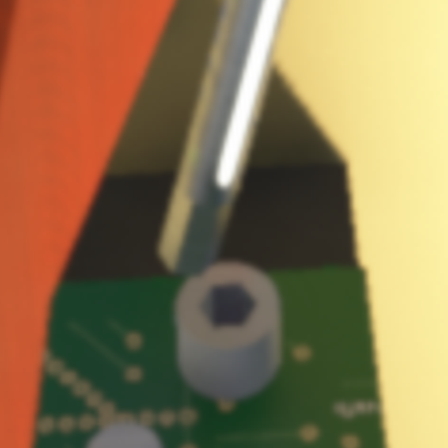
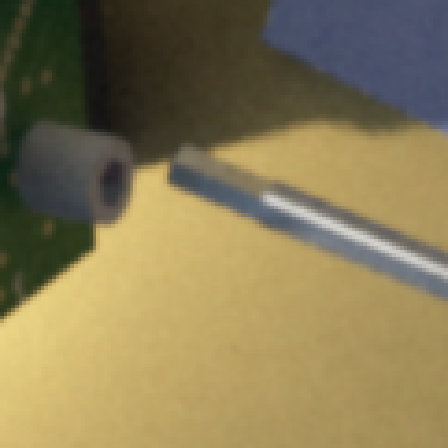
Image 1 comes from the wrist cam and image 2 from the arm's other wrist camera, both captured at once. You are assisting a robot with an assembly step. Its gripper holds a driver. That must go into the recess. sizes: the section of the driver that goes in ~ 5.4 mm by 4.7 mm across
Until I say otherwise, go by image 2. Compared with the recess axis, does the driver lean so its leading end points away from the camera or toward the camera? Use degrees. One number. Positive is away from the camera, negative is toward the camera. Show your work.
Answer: If it were straight, the driver would be seen about 67° from end-on
It's seen about 73° from end-on
Its rear end leans 73 - 67 = 6° away from the camera, so its leading end points toward the camera
So: -6
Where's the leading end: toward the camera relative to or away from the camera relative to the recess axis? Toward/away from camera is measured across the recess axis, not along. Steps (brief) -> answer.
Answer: Image 2: leading end at (176,164), recess at (112,182)
Image 1: leading end at (187,257), recess at (227,305)
Let g be the gap along the axis, d the offset away from image 2's camera, and s the offset downward in image 2
s ≈ -3.4 mm
In image 2 it looks 5.6 mm out along the axis: 0.91 g + 0.42 d = 5.6
In image 1 it looks -3.8 mm across the axis (right is positive): 0.42 d + 0.91 s = -3.8
Solving: g = 6.9 mm, d = -1.7 mm
So: toward
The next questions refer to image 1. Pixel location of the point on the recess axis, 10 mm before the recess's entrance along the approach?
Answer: (226,234)
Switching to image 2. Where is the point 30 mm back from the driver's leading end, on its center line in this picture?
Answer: (442,276)
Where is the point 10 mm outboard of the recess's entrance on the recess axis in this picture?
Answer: (205,203)
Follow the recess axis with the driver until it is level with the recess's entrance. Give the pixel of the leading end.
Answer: (110,150)
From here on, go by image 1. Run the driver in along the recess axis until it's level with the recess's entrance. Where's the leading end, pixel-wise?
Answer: (189,306)
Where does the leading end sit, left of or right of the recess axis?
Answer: left
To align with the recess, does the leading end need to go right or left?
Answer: right
